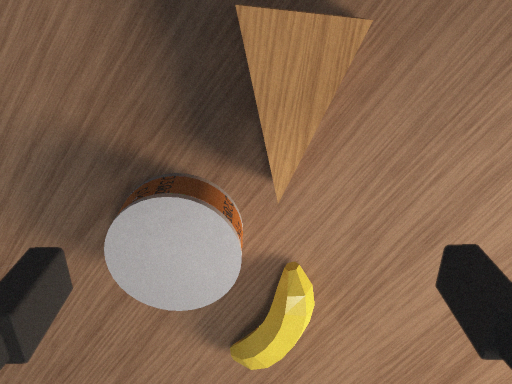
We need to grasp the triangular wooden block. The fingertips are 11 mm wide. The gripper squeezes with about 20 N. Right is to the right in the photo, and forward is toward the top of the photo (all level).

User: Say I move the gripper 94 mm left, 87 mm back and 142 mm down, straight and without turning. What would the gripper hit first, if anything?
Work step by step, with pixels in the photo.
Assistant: Path of the gripper's tip: [254, 267] to [111, 247]
Height above the table: 161 mm to 19 mm
After 170 mm, a finger hits the can at [195, 239].
Answer: The can

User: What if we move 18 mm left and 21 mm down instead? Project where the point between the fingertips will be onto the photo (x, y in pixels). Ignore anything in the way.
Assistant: [193, 226]

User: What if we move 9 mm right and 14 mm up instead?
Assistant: [297, 306]
